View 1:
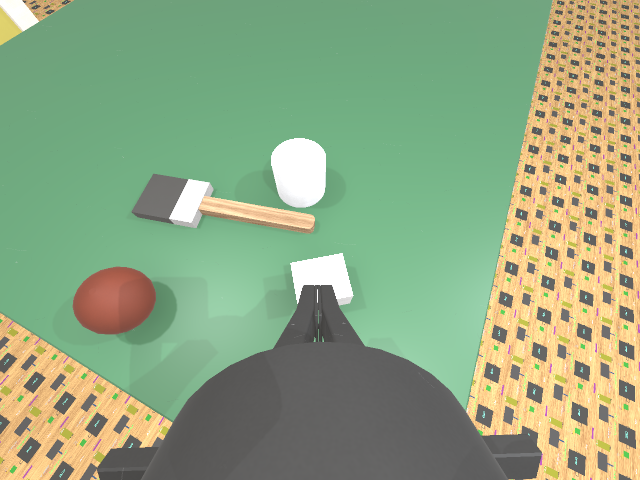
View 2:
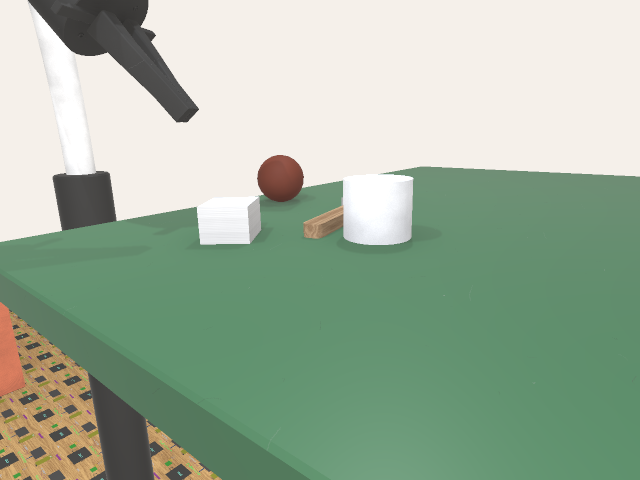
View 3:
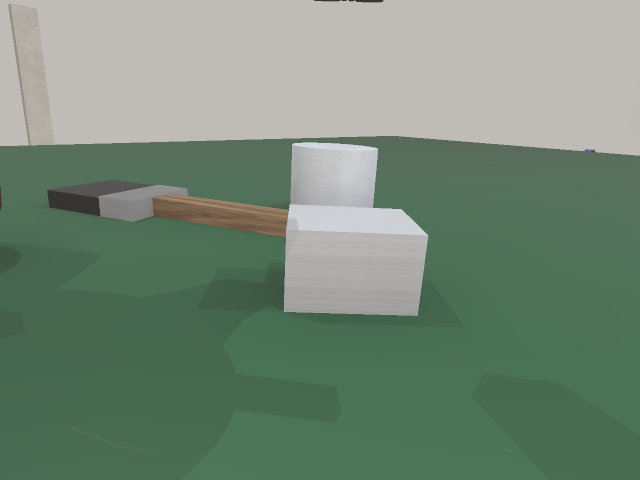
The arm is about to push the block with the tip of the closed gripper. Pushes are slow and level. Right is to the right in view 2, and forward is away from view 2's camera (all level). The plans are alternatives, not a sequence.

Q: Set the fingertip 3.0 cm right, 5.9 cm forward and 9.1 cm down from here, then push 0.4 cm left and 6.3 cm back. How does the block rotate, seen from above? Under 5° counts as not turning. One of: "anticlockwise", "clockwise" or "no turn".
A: anticlockwise

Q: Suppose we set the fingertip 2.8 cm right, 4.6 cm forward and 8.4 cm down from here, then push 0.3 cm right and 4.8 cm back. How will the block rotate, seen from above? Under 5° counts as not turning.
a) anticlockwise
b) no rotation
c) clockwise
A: b
